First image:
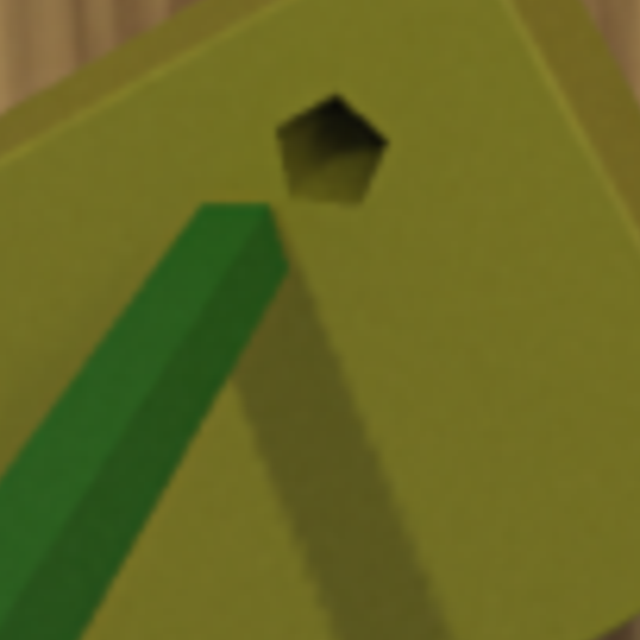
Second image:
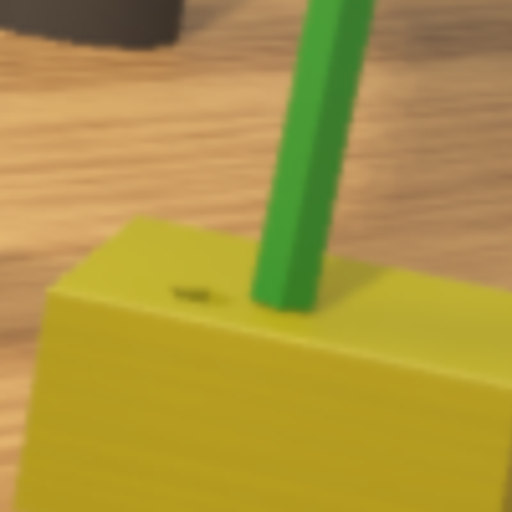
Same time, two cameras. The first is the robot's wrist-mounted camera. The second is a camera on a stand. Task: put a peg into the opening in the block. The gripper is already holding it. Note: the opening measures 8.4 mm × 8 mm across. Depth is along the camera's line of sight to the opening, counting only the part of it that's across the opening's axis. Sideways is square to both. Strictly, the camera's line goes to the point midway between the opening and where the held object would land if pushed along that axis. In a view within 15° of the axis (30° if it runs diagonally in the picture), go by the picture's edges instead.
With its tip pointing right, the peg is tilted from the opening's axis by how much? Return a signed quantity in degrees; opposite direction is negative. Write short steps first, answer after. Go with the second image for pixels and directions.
Tip at (281, 305)
30 mm back along its center line: (330, 59)
If it were straight, that would be at (320, 57)
The difference has a component of 10.2 px right
At about 8.36 px/mm, that's 10.2 / 8.36 = 1.2 mm
Its rear end leans asin(1.2 / 30) = 2° that way, so its tip points left
So: -2

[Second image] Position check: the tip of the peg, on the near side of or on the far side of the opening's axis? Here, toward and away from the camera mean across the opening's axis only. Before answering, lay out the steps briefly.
The second image: tip at (281, 305), opening at (203, 296)
The first image: tip at (237, 246), opening at (330, 153)
Let g be the gap along the axis, d the offset away from the second image's camera, and s the offset to the right in the second image
s ≈ 9.4 mm
In the second image it looks 0.5 mm out along the axis: 0.98 g + 0.21 d = 0.5
In the first image it looks -2.8 mm across the axis (right is positive): 0.91 d - 0.41 s = -2.8
Solving: g = 0.3 mm, d = 1.2 mm
So: Far side
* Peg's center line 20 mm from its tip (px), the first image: (149, 382)
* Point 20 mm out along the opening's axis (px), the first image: (270, 266)
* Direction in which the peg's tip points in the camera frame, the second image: [-0.20, 0.98, -0.02]
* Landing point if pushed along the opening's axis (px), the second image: (280, 308)
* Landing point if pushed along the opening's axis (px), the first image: (238, 245)

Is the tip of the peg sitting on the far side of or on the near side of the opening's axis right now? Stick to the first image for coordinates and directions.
Far side
